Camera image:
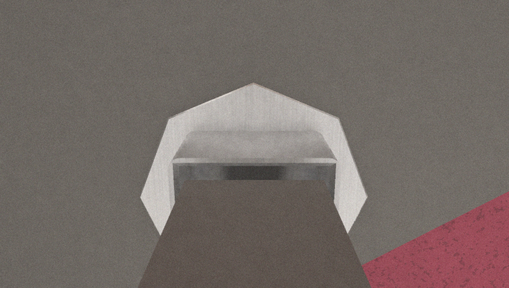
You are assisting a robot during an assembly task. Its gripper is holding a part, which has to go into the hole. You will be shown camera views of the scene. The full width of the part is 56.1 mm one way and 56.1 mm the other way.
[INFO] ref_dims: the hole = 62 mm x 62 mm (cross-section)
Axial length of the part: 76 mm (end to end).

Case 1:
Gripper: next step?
It's lined up and straight, so push it straight in.
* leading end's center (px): [254, 241]
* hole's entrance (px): [254, 236]
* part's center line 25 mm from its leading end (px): [254, 276]
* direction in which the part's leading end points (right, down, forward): [0.00, -0.28, 0.96]
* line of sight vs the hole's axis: 29°
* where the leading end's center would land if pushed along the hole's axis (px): [254, 239]
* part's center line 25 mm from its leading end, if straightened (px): [254, 276]
